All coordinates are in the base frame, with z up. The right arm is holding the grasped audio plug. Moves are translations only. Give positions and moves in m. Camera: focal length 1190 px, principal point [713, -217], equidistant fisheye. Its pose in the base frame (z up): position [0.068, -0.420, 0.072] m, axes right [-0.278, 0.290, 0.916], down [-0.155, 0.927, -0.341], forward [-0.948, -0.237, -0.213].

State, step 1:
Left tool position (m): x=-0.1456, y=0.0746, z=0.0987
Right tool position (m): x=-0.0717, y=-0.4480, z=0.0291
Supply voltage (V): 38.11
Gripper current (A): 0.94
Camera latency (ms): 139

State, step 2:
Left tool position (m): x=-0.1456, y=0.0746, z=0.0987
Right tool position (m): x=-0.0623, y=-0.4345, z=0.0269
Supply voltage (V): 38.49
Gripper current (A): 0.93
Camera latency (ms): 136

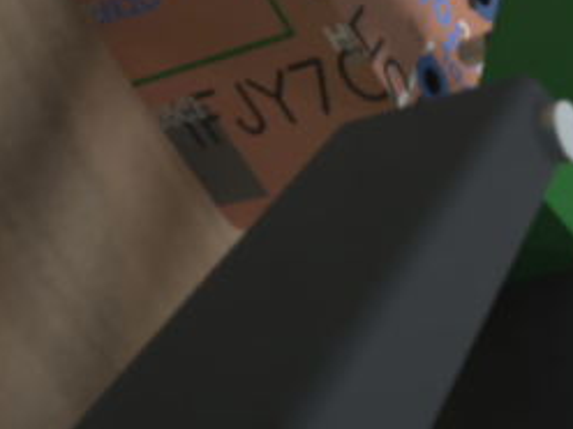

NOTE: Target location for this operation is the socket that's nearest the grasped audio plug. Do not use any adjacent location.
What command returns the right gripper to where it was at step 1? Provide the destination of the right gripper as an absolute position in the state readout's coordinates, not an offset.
x=-0.0717, y=-0.4480, z=0.0291
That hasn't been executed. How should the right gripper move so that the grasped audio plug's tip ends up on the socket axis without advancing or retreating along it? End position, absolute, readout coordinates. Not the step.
x=-0.0638, y=-0.4325, z=0.0269
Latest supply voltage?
38.49 V
